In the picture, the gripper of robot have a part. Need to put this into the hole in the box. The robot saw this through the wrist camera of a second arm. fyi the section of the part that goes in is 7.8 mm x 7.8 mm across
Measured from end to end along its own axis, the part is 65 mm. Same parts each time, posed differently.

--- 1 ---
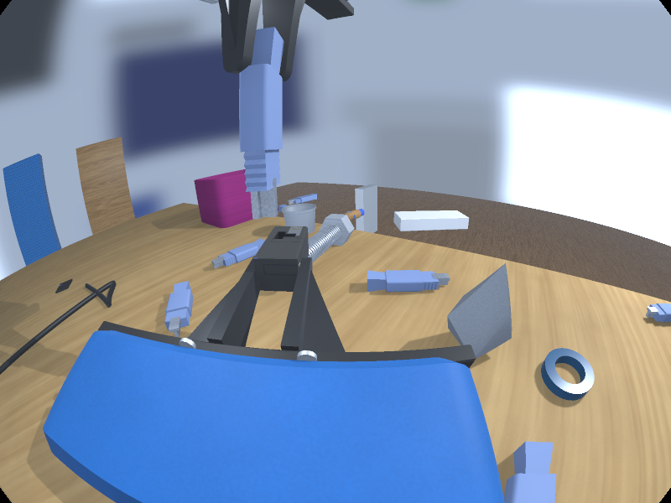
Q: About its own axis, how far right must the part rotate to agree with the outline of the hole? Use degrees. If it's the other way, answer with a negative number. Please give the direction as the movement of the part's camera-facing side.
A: 2
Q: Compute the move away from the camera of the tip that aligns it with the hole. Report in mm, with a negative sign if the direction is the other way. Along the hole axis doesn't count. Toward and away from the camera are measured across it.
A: 23.3
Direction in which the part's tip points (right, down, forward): [0.00, 0.92, 0.39]

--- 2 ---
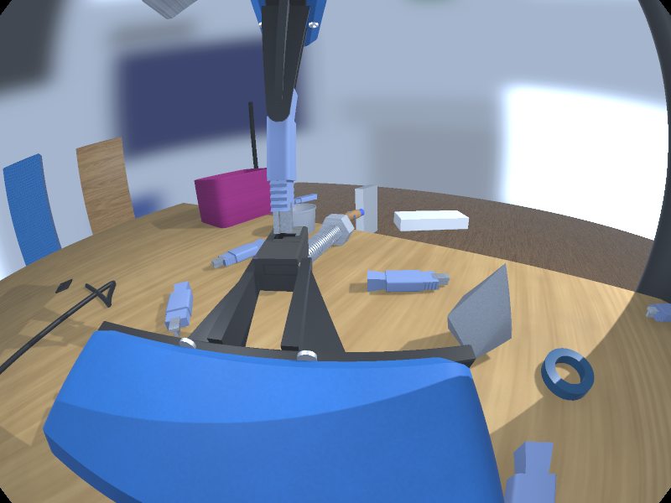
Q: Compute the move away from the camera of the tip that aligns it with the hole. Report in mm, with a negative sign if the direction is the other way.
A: 2.4
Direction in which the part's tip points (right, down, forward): [0.00, 0.97, 0.26]

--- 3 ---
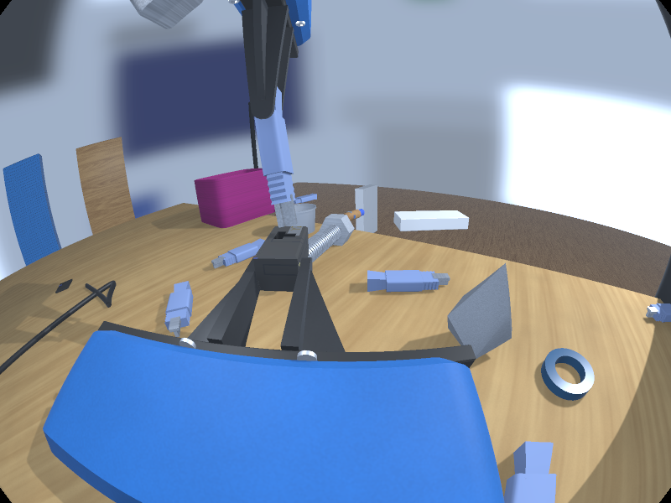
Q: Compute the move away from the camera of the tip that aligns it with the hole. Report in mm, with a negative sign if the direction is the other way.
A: 1.3
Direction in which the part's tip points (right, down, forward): [0.17, 0.96, 0.23]

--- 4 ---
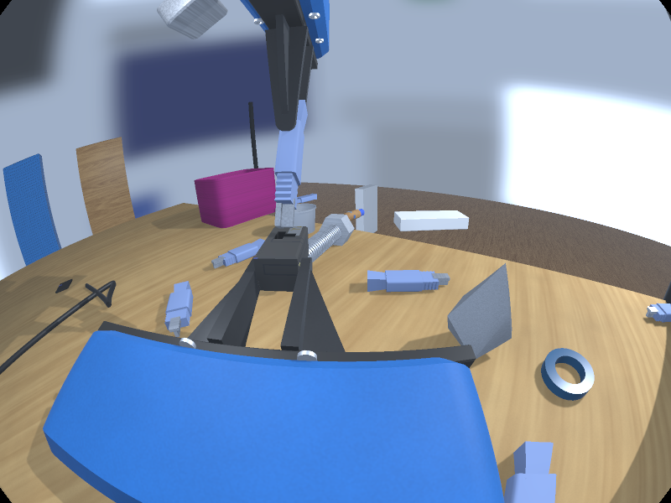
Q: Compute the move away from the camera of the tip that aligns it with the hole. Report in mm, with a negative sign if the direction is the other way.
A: 0.4
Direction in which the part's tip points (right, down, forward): [-0.04, 1.00, -0.07]

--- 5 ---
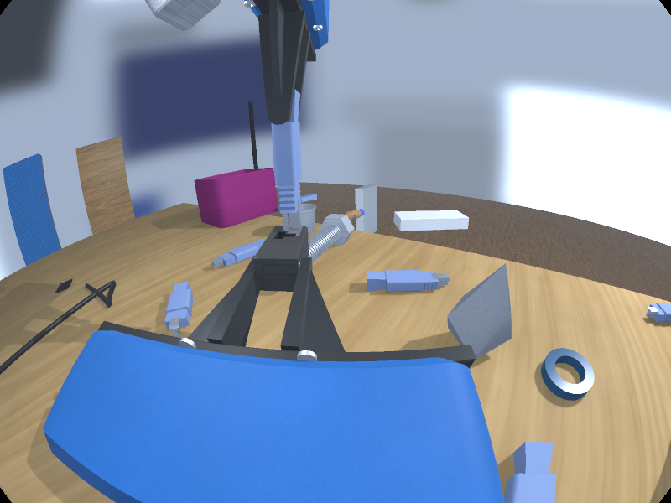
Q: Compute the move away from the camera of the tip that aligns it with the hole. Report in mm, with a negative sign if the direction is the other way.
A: -9.0
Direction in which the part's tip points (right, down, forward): [0.01, 0.89, 0.45]

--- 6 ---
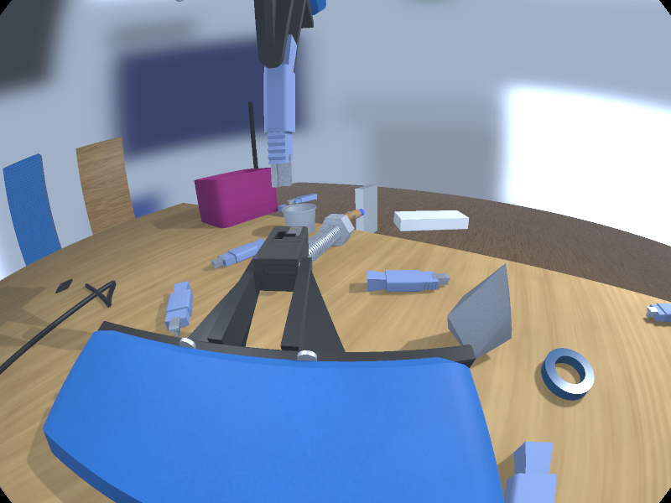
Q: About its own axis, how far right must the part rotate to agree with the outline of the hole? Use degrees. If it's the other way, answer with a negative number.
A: 0
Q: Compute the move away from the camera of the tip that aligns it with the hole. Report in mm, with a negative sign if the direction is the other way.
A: 0.0
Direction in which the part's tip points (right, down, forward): [-0.01, 0.91, 0.42]

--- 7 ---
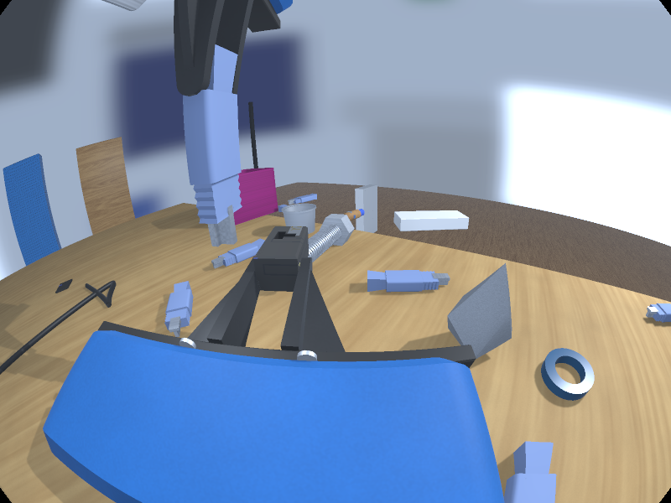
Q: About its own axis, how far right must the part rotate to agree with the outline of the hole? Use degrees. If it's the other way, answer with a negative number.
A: 7
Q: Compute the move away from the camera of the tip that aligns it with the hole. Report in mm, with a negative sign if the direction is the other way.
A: 24.5
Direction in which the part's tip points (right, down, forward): [-0.01, 0.89, 0.45]

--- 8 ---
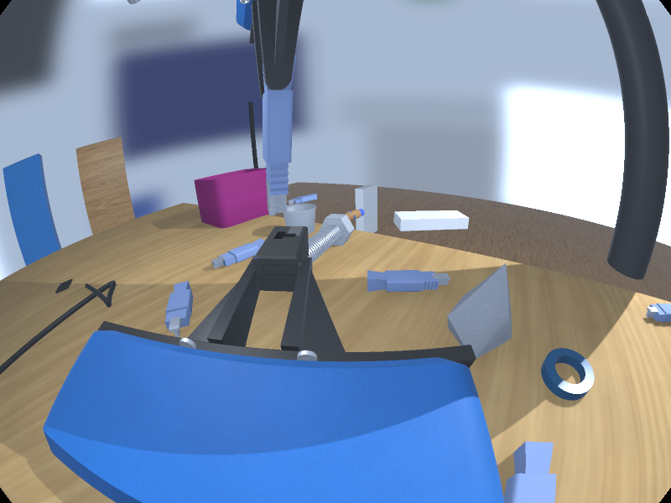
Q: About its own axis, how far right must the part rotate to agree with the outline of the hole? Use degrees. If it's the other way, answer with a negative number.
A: -21
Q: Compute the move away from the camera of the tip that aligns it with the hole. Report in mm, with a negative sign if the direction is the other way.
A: 2.7
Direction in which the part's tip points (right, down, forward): [-0.06, 0.86, 0.50]
